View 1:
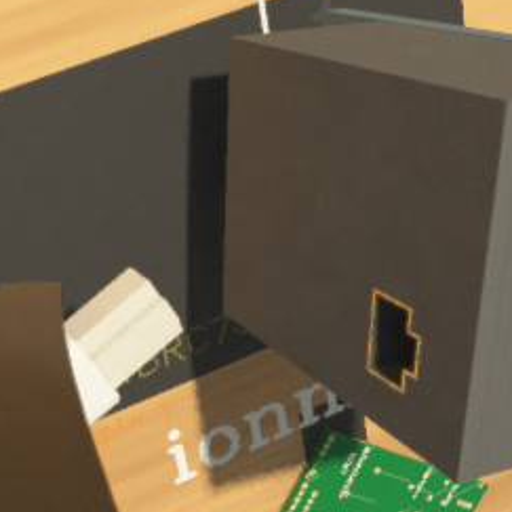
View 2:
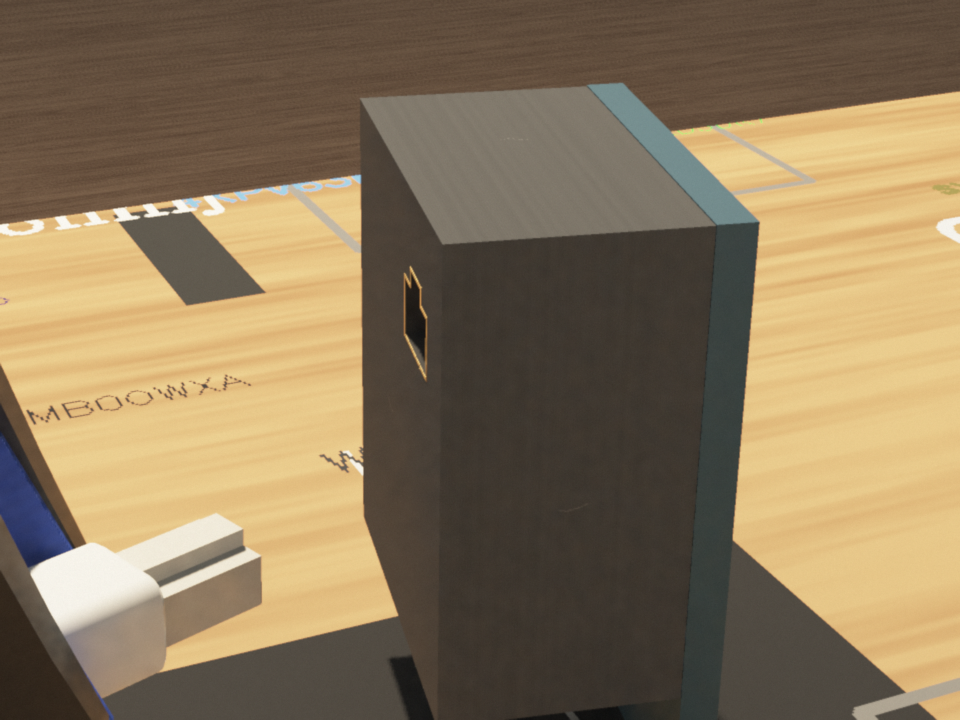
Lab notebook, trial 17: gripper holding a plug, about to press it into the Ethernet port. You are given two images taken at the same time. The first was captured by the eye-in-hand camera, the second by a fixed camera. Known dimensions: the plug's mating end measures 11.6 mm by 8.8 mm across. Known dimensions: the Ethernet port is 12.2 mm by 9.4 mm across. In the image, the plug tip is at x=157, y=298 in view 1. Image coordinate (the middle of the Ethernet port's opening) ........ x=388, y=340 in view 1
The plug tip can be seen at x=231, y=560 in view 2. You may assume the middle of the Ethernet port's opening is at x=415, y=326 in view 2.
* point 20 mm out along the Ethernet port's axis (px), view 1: x=265, y=367
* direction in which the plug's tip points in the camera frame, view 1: [0.76, -0.64, 0.06]
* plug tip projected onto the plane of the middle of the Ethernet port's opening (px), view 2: x=415, y=542
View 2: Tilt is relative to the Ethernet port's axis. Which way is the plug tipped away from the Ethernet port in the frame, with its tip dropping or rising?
rising
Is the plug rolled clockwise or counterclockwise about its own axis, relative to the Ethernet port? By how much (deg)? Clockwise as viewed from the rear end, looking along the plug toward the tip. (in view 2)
0°
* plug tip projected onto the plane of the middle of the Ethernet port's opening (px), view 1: x=277, y=275
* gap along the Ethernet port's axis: 22.3 mm
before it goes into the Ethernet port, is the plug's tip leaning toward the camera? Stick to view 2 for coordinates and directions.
no
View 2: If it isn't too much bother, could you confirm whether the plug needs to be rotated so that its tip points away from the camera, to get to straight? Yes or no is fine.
No
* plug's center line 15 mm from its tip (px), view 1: x=86, y=358
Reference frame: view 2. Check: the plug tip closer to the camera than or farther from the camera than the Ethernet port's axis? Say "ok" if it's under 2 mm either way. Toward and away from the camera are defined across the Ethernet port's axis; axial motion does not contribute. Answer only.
farther
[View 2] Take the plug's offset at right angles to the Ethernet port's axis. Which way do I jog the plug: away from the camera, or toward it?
toward
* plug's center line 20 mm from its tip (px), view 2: x=92, y=620
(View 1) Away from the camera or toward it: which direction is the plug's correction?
Toward the camera.
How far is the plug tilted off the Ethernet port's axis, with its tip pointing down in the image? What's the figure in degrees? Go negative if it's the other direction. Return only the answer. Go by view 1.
-29
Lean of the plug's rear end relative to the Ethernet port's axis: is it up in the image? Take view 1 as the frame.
no
